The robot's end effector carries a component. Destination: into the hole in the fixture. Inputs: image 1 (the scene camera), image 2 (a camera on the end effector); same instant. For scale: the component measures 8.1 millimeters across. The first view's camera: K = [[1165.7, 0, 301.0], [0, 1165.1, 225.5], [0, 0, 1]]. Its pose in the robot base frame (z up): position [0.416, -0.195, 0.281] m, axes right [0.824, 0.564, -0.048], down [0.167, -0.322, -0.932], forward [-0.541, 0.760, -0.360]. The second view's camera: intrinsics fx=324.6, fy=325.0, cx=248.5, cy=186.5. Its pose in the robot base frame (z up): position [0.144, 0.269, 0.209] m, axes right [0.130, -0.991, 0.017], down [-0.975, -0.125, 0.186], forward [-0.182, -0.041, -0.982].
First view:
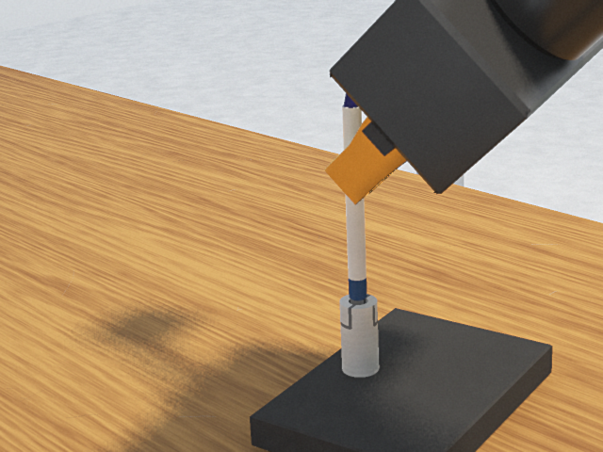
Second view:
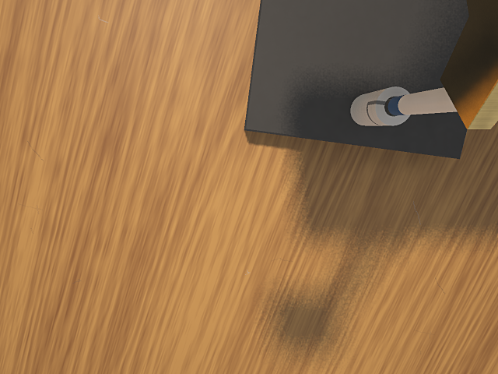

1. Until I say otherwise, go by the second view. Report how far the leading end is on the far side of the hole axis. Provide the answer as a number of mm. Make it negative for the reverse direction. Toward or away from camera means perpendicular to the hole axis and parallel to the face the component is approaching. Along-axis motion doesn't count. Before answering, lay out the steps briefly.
The second view: leading end at (396, 106), hole at (394, 106)
The first view: leading end at (358, 298), hole at (358, 300)
Let g be the gap along the axis, d the offset away from the second view's camera, and s the offset downward in the second view
s ≈ 0.0 mm
In the second view it looks 0.8 mm out along the axis: 0.42 g + 0.91 d = 0.8
In the first view it looks 1.3 mm out along the axis: 0.91 g - 0.4 d + 0.13 s = 1.3
Solving: g = 1.5 mm, d = 0.2 mm
So: 0.2
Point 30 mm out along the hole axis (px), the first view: (356, 238)
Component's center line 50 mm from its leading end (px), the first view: (354, 192)
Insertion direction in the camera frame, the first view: [0.05, 0.93, 0.36]
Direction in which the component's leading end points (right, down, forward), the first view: [0.05, 0.93, 0.36]
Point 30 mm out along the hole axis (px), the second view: (433, 101)
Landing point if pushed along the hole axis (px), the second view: (394, 106)
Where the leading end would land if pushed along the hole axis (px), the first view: (358, 301)
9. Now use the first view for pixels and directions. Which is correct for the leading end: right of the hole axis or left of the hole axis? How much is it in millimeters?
Left, 0.1 mm
